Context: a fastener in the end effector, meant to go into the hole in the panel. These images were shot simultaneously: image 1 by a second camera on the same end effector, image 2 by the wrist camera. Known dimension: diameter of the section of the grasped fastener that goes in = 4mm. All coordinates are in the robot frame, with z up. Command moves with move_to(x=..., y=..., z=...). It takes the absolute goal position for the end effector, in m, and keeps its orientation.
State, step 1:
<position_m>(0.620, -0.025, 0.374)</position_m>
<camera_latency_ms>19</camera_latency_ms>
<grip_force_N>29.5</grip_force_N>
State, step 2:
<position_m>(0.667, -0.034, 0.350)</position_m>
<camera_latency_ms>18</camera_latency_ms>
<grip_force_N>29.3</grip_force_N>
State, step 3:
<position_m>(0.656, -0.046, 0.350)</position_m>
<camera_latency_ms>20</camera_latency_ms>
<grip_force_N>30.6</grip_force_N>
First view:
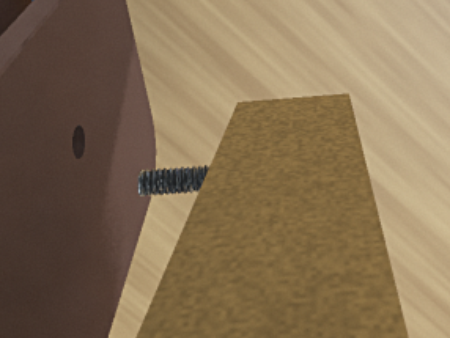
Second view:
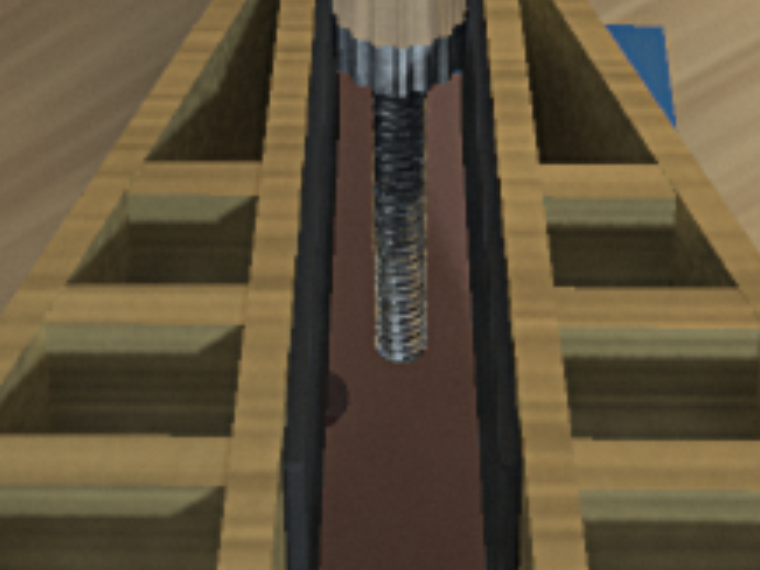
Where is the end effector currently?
(0.656, -0.046, 0.350)

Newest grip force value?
30.6 N

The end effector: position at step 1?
(0.620, -0.025, 0.374)
